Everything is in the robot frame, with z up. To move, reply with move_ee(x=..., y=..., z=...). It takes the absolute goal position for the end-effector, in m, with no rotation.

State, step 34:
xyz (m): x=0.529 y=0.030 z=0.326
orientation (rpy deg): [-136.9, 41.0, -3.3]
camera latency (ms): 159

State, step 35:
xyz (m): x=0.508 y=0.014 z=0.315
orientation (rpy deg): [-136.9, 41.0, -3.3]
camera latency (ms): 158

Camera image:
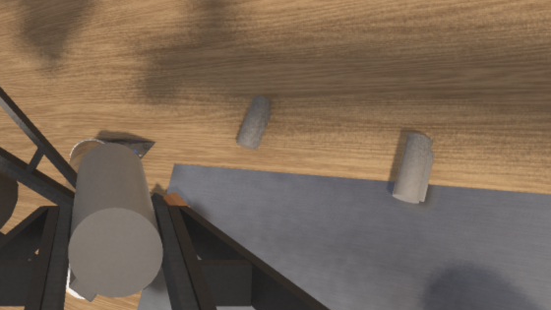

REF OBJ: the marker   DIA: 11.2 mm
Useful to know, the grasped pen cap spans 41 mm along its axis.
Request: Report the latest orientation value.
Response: [-136.9, 41.0, -3.3]

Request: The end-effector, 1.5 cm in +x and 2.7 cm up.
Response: move_ee(x=0.523, y=0.014, z=0.342)
